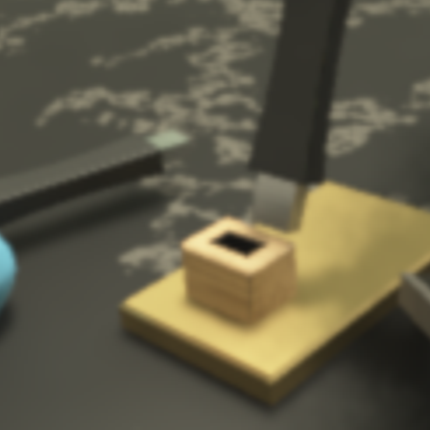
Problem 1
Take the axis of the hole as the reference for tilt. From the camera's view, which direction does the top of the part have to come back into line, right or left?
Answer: Left

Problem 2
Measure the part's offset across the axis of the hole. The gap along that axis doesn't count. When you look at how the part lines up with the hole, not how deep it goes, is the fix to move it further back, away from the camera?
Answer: No

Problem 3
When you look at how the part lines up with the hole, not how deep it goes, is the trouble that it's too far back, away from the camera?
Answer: Yes

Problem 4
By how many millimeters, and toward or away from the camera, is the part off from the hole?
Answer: 3.0 mm away from the camera.

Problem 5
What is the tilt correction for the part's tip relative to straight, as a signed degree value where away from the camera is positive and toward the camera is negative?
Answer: +15°

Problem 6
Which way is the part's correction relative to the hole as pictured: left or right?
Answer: Left

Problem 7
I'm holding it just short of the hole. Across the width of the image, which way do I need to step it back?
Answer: To the left.
